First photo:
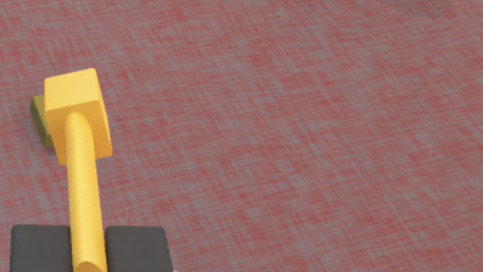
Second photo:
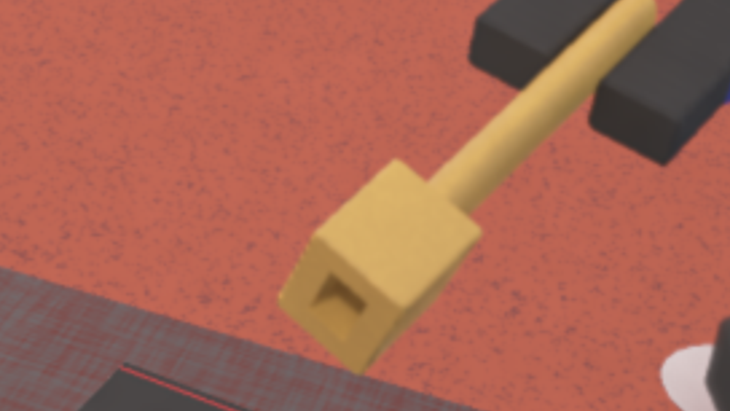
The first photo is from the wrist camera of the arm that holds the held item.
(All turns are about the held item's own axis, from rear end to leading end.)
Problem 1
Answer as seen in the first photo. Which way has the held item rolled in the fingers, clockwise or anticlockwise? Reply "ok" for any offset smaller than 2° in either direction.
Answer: anticlockwise
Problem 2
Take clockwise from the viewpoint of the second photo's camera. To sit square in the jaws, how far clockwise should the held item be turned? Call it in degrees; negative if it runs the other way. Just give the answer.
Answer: -15.0
